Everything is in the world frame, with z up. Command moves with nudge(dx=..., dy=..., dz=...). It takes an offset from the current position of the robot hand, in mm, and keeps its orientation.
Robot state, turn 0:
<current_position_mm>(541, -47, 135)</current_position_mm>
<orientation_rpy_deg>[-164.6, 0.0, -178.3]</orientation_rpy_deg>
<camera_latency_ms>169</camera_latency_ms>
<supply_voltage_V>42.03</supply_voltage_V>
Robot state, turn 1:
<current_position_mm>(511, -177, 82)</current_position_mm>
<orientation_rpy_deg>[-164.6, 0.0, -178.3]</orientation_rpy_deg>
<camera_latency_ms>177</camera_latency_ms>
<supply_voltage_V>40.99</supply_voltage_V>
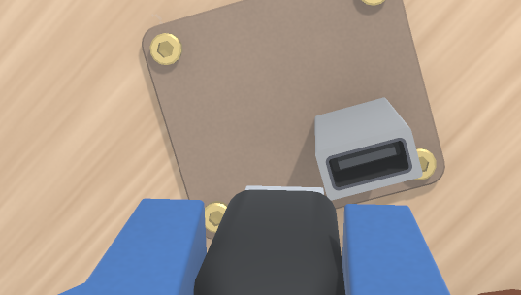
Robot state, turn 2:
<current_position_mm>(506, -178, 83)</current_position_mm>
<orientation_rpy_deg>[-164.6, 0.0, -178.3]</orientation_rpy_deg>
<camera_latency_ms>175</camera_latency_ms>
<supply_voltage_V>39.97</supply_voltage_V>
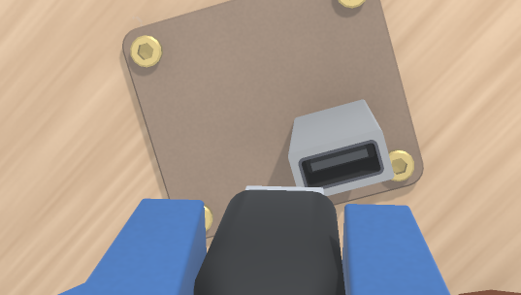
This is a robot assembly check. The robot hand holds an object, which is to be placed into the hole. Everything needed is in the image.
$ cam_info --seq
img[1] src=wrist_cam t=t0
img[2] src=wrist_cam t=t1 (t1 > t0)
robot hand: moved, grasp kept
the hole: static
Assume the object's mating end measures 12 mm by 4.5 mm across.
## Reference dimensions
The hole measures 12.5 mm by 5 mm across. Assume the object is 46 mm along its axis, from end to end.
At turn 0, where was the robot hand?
(541, -47, 135)
